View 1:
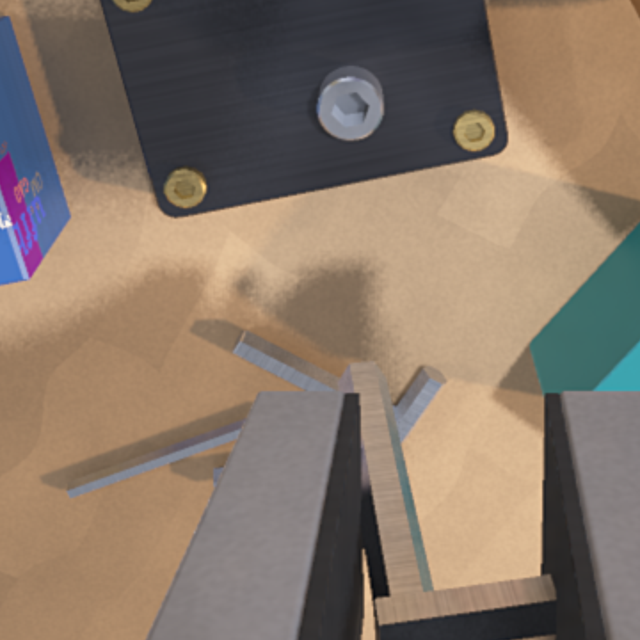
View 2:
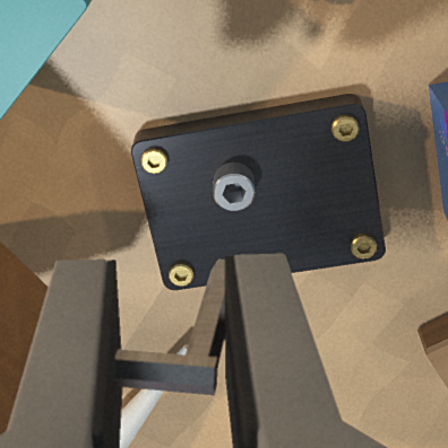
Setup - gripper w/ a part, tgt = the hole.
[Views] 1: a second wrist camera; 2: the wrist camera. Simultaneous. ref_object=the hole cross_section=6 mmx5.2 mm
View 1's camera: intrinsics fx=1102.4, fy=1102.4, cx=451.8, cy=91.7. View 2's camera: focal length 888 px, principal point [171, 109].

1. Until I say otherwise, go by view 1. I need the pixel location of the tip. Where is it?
[361, 378]

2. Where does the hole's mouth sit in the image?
[350, 109]

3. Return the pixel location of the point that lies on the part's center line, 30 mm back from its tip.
[402, 593]

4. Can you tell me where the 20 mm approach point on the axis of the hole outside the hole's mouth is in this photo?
[348, 153]

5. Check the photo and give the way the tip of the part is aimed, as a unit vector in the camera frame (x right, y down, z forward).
[-0.19, -0.35, 0.92]

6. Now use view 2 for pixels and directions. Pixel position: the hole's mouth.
[233, 193]

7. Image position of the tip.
[225, 270]

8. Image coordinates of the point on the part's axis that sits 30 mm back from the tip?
[201, 360]

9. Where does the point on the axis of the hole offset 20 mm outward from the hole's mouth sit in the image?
[234, 232]

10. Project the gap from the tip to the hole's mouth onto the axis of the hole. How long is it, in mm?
57.3 mm

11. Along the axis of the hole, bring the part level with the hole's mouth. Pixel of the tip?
[226, 145]

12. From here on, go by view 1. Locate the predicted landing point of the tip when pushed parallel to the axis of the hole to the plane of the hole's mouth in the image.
[363, 185]

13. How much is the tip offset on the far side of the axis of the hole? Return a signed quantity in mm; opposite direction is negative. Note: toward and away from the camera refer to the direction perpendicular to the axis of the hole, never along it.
12.4

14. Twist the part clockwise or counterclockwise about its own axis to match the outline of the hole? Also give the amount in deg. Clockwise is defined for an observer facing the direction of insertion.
counterclockwise, 10°

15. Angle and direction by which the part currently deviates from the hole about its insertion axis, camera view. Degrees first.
10° clockwise

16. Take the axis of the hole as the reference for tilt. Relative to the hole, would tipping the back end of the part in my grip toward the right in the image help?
No

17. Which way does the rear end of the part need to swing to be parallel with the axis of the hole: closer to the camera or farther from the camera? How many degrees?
closer, 4°

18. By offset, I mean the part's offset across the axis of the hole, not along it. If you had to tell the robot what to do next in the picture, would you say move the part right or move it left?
I'd say move it left.

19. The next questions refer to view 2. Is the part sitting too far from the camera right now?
No

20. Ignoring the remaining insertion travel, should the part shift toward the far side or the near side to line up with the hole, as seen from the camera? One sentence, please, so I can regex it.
It should shift toward the far side.
